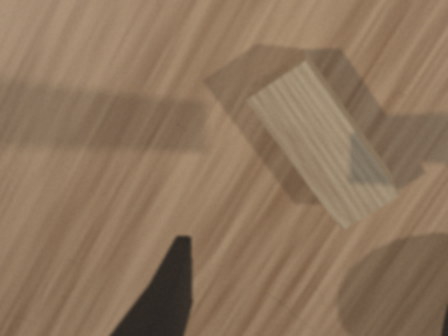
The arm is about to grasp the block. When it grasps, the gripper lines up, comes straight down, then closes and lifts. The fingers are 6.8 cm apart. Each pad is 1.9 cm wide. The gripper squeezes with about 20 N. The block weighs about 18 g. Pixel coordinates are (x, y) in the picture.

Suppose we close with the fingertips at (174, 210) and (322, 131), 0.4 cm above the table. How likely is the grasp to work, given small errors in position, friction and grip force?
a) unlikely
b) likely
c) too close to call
a
